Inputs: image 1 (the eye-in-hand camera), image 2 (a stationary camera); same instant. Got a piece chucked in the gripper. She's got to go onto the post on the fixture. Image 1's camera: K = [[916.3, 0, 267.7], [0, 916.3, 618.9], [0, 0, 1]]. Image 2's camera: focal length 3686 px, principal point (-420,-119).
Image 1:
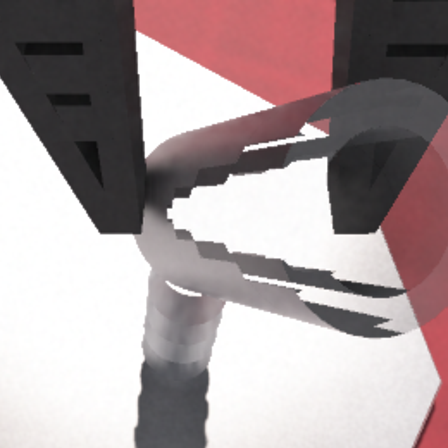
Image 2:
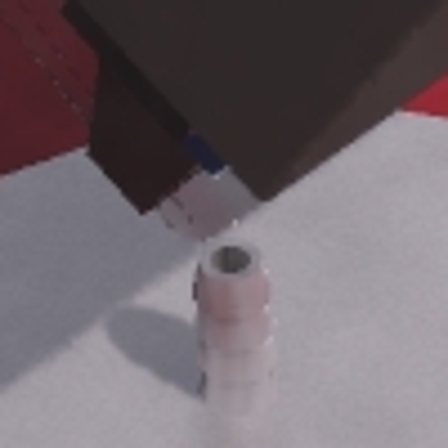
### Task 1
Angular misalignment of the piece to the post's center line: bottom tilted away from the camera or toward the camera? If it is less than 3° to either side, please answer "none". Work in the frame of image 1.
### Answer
Away
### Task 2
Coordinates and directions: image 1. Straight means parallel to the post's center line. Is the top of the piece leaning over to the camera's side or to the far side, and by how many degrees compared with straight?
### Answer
To the camera's side, 29 degrees.
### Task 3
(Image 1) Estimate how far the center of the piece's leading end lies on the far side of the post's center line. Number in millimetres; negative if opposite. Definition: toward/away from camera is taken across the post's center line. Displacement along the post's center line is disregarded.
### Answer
0.0
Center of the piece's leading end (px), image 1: (201,214)
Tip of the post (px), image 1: (192,264)
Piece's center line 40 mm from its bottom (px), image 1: (355,215)
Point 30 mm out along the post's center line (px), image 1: (224,92)
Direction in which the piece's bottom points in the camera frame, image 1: [-0.35, -0.38, 0.86]
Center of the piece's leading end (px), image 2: (226,197)
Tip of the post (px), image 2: (230,259)
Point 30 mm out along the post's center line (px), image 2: (218,82)
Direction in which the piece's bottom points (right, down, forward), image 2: [0.61, 0.74, 0.27]
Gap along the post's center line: 10.7 mm
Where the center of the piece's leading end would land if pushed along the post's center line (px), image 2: (230,259)
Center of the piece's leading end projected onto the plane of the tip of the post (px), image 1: (192,264)
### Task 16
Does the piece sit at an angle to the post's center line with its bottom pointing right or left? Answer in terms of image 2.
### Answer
Right
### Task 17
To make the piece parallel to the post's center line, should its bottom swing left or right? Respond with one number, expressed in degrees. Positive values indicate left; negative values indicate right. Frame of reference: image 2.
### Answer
31
